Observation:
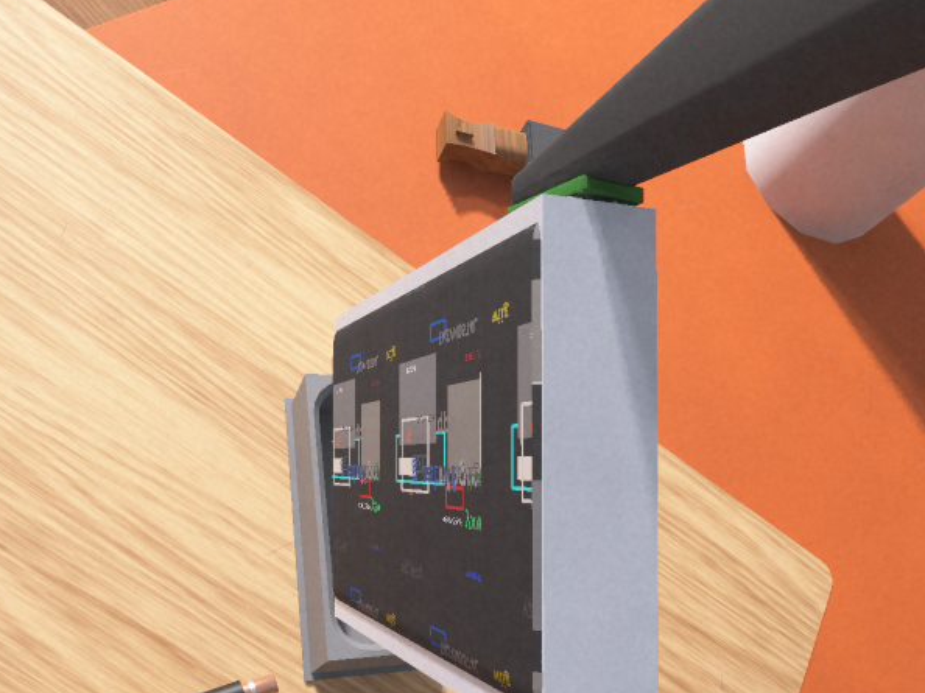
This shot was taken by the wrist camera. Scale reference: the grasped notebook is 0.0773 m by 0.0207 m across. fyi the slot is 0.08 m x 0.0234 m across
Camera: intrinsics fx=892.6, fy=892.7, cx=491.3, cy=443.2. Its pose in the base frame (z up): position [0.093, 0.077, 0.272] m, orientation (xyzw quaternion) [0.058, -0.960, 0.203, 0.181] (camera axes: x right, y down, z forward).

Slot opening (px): [367, 507]
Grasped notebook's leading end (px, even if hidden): [370, 464]
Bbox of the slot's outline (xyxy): [321, 386, 415, 643]
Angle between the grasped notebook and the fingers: 8.2°
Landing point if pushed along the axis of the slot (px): [339, 506]
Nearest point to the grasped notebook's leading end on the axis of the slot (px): [401, 465]
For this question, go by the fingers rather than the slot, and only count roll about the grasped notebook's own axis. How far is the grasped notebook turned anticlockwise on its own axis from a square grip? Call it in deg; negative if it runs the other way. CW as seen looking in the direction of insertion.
0.0
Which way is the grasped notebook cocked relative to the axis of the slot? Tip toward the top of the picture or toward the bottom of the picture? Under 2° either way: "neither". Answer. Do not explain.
Up
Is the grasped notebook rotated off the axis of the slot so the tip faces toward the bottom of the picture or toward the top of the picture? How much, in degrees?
Up, 20.3°
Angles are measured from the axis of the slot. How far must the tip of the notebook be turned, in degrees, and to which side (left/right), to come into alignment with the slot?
3.6 degrees, right
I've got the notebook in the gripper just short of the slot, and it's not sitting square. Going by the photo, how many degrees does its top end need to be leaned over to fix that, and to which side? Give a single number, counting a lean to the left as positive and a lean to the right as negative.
3.6°
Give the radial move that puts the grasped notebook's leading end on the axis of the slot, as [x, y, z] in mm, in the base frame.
[-8.3, -1.2, 0.0]
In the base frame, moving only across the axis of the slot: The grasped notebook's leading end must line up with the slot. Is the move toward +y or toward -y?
-y
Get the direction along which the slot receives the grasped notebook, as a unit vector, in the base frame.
[0.00, 0.00, -1.00]
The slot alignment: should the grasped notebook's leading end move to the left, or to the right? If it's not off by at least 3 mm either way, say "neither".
Right
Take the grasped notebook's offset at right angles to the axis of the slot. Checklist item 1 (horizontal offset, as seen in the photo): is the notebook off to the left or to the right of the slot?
Left
